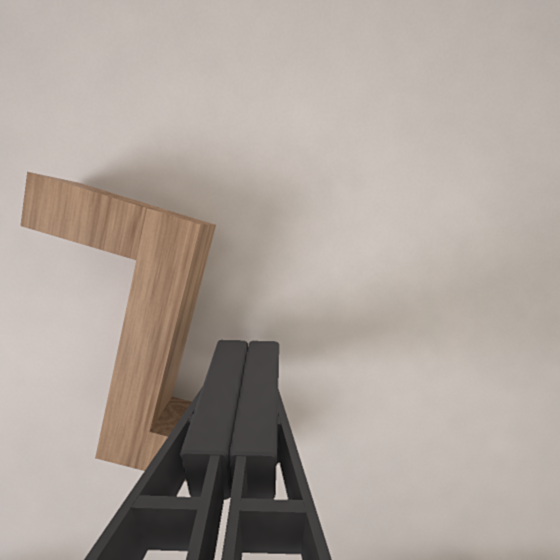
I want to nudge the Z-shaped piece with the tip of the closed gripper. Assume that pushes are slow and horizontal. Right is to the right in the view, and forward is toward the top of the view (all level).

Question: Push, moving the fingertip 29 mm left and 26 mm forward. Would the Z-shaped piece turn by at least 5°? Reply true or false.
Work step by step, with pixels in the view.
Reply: The push goes from (249, 360) to (160, 287).
In the view, it goes mostly left.
The center of mass is at (156, 338).
The push's line passes above the center of mass.
Pushing left, above the center of mass, turns it counterclockwise.
Answer: true

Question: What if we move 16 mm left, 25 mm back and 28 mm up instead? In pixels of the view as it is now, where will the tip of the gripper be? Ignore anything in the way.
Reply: (180, 497)

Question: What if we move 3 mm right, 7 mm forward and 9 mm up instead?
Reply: (255, 353)
